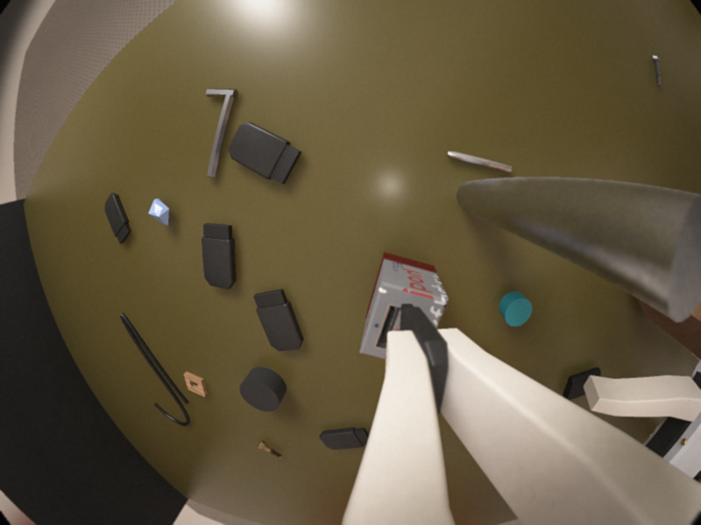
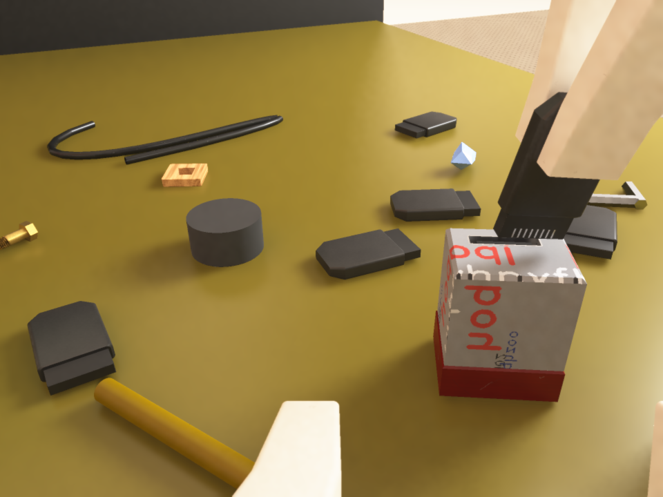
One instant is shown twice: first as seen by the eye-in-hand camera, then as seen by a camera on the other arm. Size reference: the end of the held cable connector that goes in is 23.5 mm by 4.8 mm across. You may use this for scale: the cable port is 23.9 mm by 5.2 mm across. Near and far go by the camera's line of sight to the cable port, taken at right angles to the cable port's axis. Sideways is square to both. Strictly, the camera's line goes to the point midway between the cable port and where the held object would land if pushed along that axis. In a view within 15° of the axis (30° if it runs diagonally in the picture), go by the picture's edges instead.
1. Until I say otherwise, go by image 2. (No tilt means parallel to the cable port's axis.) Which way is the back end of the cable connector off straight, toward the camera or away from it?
Toward the camera, by 4°.
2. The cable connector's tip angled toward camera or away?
away
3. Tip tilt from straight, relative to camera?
4° away from the camera.
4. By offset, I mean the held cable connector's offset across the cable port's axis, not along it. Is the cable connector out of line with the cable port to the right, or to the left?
right
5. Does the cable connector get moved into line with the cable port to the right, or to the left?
left
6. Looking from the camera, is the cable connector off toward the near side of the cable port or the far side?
Near side
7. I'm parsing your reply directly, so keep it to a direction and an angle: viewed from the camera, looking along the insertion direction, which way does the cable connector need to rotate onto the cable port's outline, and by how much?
clockwise 14°
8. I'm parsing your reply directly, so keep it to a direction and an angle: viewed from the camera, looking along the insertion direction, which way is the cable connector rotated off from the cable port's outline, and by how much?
counterclockwise 14°
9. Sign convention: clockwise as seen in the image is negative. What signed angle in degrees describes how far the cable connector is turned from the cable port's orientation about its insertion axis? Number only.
14
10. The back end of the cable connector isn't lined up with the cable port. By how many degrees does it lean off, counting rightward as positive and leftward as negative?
+11°
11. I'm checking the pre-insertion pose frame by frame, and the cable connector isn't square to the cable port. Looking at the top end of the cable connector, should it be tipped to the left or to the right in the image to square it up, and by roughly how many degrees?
To the left, about 11°
